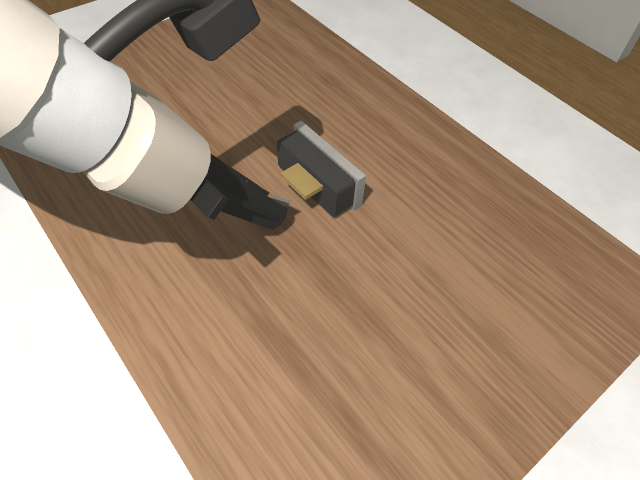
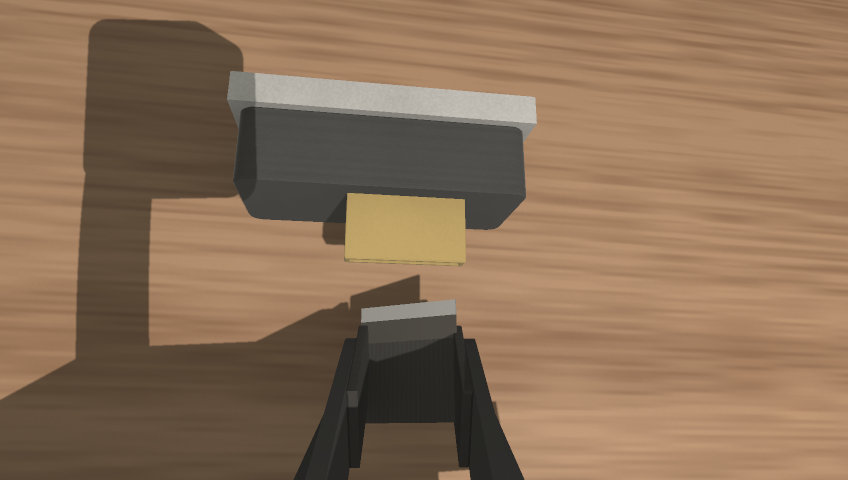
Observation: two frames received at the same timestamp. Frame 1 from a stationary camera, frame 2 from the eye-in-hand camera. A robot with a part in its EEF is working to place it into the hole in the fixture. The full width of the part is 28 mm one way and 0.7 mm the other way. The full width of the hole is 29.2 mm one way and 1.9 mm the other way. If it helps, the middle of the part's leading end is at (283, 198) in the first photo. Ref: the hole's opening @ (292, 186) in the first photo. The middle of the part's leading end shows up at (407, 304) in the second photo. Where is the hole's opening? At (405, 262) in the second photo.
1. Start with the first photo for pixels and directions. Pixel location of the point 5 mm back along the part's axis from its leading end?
(278, 201)
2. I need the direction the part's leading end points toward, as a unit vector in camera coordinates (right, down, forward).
[0.76, -0.47, 0.44]
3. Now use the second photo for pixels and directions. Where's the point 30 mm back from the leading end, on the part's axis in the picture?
(406, 420)
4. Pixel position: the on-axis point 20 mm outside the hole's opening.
(404, 338)
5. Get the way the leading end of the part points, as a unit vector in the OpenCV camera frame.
[-0.01, -0.95, 0.33]
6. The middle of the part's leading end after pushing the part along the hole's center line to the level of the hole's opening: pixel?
(407, 268)
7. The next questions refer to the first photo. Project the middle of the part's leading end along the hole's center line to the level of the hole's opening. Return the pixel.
(293, 192)
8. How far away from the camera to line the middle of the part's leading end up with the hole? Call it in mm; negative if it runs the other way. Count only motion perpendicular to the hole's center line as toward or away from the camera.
-4.5
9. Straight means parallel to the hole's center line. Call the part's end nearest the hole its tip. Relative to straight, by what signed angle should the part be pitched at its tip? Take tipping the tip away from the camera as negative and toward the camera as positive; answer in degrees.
+2°
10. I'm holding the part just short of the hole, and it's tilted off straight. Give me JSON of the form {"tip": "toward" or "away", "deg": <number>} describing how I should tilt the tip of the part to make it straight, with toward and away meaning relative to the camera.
{"tip": "toward", "deg": 2}
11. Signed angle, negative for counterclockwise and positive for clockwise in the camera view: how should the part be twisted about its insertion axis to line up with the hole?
31°
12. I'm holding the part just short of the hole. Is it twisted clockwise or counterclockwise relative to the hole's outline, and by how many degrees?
Counterclockwise, 31 degrees.
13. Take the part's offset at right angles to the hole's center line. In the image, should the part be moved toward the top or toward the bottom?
Top
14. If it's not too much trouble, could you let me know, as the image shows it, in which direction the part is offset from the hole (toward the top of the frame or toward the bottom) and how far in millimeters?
Toward the bottom of the frame, 4.9 mm
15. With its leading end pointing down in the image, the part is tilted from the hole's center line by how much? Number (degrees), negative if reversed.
2
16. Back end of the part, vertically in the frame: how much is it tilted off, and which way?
2°, up
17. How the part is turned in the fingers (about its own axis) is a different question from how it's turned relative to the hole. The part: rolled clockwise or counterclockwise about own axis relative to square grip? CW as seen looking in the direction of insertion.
counterclockwise
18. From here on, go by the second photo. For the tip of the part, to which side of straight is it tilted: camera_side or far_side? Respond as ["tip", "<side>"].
["tip", "far_side"]
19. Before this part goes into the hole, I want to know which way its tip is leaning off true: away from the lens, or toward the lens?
Away from the lens
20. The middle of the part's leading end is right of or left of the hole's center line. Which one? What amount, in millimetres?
right, 0.7 mm
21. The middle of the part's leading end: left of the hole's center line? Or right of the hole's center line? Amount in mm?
right, 0.7 mm
